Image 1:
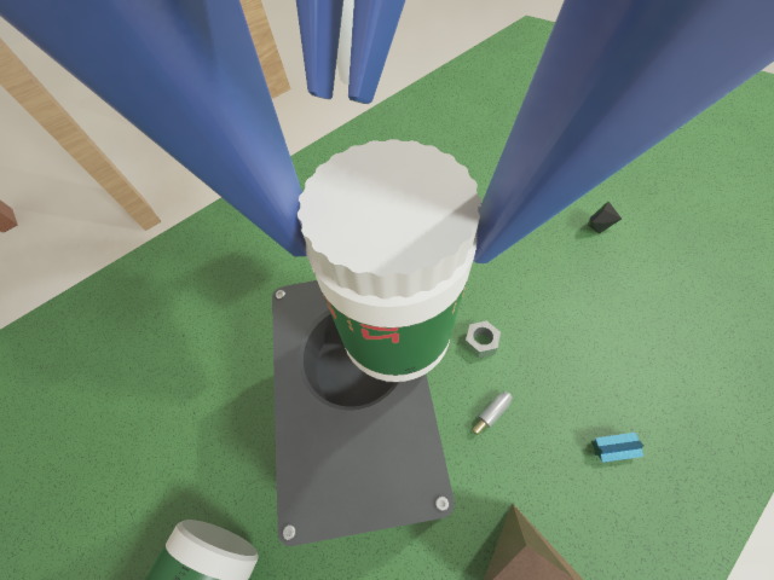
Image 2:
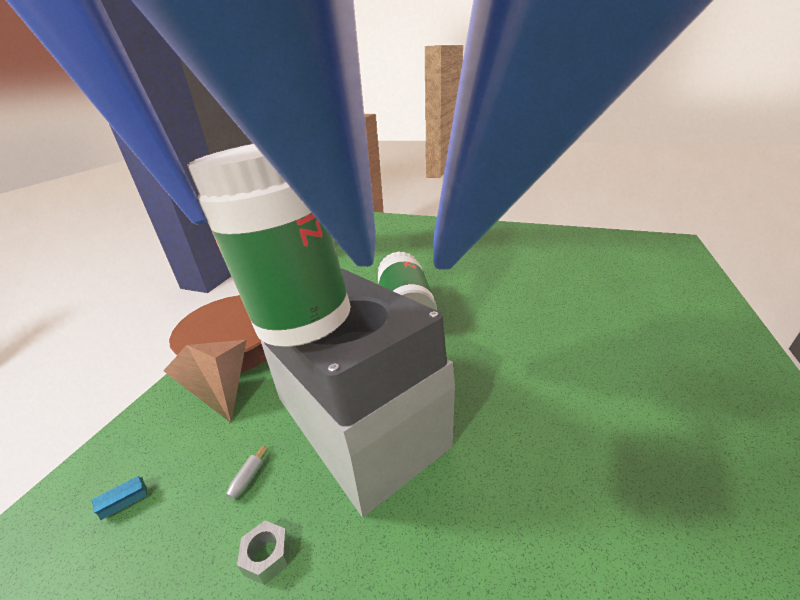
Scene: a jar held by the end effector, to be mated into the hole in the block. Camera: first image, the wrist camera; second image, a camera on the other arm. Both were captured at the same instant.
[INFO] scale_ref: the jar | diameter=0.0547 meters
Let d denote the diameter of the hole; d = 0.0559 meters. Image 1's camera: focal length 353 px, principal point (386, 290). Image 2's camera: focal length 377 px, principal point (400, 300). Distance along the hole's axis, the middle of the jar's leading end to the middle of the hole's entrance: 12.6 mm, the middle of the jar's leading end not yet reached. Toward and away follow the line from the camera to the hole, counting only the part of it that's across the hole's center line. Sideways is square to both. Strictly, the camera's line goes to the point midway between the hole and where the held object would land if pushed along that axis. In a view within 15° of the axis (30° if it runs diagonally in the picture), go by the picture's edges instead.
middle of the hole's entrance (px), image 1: (352, 352)
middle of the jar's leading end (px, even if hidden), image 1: (396, 329)
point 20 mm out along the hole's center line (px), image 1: (345, 341)
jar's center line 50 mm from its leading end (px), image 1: (393, 278)
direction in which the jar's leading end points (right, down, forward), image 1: [0.05, 0.50, 0.87]
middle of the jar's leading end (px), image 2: (304, 318)
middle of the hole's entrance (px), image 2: (343, 318)
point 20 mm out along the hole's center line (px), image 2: (337, 289)
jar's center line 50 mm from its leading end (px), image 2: (277, 239)
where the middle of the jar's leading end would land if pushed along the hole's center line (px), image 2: (310, 336)
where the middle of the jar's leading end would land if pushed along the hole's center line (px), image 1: (397, 337)
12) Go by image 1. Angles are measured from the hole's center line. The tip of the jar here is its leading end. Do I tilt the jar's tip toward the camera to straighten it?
No.
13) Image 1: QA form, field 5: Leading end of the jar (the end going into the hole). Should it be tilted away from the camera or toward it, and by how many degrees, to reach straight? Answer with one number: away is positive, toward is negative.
2°
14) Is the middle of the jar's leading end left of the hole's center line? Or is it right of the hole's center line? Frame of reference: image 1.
right
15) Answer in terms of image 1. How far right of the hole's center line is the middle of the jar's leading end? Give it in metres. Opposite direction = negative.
0.026
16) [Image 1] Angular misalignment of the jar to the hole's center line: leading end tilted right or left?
left
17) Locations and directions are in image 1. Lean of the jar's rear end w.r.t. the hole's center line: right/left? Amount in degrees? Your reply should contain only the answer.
right, 4°
